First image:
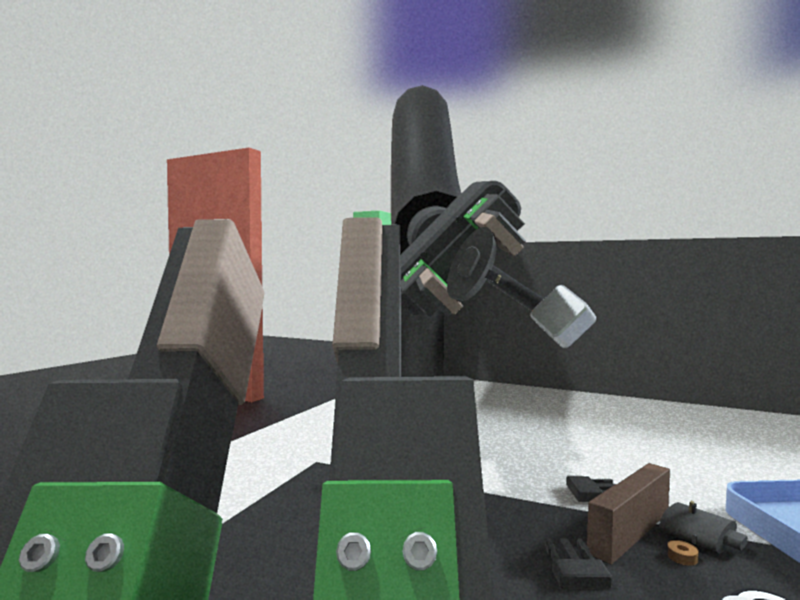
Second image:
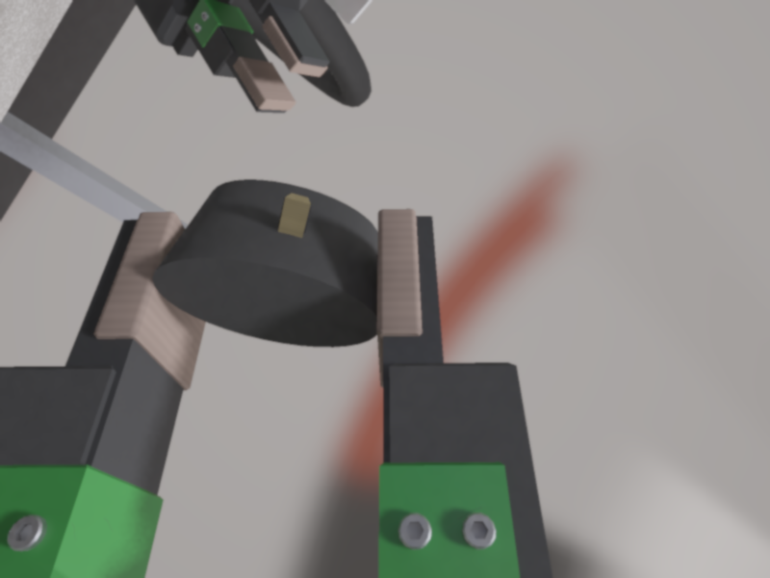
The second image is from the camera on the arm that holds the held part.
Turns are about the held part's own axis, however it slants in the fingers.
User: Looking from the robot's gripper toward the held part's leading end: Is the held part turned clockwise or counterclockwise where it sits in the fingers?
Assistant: clockwise
